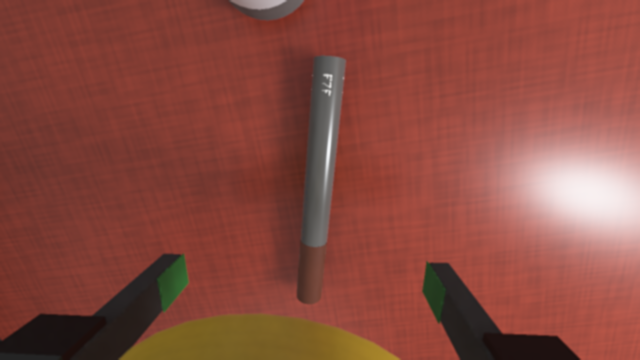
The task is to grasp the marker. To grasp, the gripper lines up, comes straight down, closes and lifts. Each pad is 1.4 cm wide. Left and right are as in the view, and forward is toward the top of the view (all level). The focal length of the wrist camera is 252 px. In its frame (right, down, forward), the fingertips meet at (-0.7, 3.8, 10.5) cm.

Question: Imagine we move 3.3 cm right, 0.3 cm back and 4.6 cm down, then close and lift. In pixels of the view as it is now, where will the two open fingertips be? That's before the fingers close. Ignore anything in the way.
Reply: (283, 227) and (451, 232)

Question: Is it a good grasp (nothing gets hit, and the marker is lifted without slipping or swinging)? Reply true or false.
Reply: true
